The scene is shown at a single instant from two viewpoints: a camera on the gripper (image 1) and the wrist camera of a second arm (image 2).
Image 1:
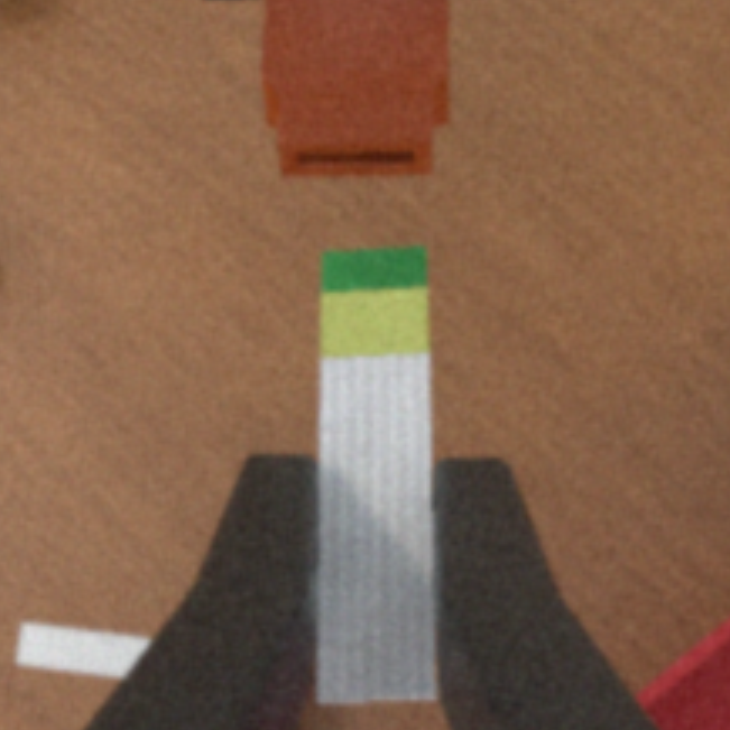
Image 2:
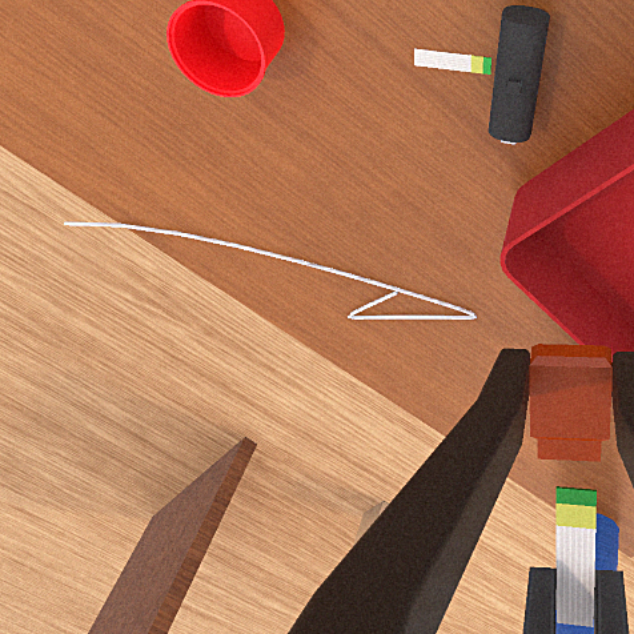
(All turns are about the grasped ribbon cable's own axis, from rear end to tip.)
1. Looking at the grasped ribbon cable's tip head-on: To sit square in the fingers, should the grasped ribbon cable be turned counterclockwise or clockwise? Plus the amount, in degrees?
Counterclockwise, 6°
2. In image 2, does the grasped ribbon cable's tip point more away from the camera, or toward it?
Toward
